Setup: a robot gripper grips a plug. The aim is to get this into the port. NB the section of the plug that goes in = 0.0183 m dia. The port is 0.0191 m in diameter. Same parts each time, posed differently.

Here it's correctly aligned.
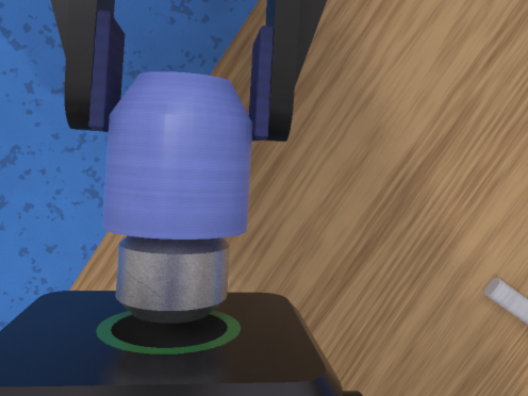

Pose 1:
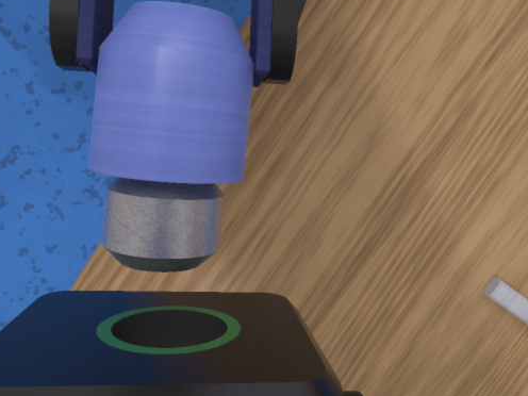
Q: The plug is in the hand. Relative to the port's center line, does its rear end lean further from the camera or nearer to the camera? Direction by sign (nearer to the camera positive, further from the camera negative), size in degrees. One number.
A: 3
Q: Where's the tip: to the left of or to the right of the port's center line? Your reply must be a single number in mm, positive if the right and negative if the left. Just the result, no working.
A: -2
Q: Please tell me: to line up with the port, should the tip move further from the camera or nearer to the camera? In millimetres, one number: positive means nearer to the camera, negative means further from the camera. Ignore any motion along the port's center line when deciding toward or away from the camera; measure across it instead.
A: -5
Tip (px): (160, 260)
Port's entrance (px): (170, 326)
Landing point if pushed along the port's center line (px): (155, 337)
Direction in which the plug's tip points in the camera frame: [-0.10, 1.00, 0.02]

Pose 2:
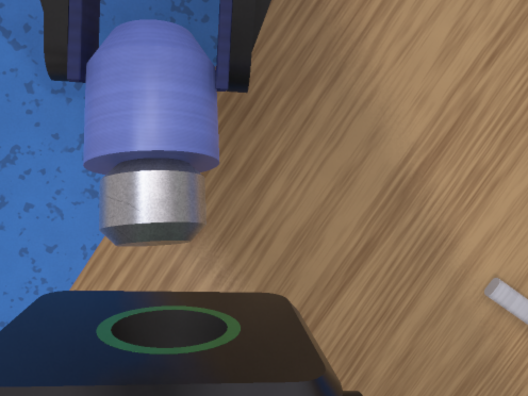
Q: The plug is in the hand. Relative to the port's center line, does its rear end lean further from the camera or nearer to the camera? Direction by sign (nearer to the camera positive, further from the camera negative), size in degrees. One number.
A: -14
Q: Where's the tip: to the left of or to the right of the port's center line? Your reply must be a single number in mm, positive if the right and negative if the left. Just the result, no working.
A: -4
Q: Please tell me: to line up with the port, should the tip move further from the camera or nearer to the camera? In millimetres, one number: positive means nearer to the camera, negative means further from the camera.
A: 4
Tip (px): (154, 243)
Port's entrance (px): (170, 326)
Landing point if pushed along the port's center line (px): (149, 319)
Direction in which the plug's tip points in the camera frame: [0.07, 0.97, -0.25]

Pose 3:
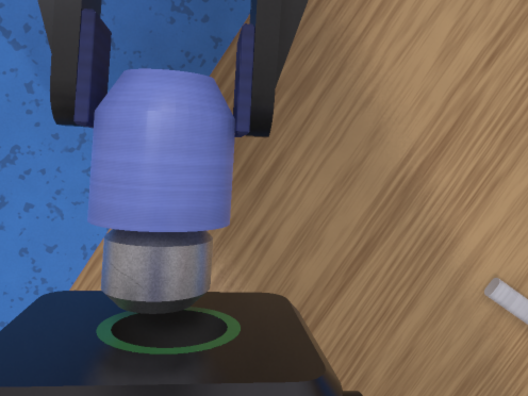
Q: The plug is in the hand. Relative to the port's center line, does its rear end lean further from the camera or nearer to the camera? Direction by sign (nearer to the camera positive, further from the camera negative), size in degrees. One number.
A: 0
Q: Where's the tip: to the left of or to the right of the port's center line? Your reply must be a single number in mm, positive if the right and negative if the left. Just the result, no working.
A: -3
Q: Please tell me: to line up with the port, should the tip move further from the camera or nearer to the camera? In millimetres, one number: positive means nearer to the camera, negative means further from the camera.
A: 3
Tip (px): (155, 302)
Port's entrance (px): (170, 326)
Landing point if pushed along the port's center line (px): (154, 321)
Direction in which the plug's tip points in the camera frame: [-0.05, 1.00, -0.03]

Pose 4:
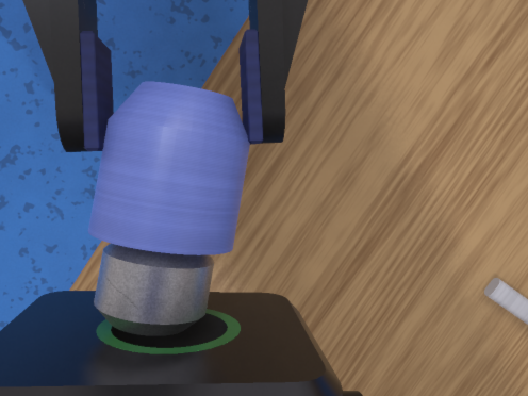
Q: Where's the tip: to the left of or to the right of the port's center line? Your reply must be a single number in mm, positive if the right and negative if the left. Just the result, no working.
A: -4
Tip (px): (148, 322)
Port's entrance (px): (170, 326)
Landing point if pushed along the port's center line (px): (148, 327)
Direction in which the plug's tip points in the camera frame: [-0.16, 0.99, -0.06]
